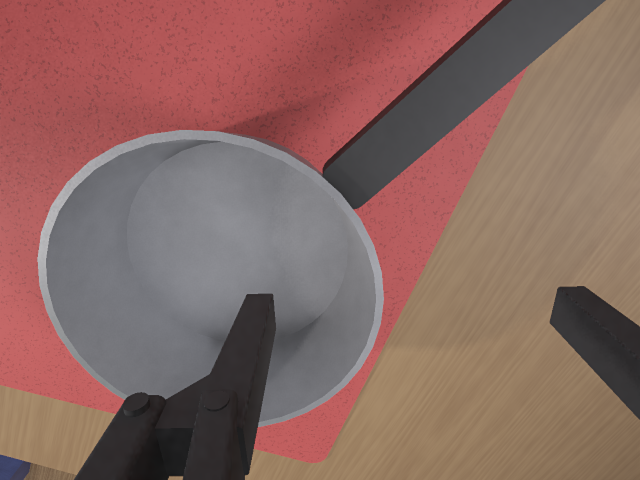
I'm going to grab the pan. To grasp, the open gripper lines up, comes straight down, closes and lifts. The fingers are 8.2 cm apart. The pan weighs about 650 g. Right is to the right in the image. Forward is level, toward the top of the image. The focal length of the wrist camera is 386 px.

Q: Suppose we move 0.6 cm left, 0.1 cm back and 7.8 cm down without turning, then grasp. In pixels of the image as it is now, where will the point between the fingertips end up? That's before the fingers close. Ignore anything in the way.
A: (365, 220)

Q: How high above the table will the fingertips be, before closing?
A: 3.7 cm

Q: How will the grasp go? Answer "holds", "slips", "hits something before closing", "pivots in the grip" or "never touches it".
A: pivots in the grip

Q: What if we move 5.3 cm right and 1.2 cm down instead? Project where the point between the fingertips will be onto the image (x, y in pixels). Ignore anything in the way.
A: (569, 288)

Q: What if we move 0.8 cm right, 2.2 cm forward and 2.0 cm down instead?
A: (431, 217)
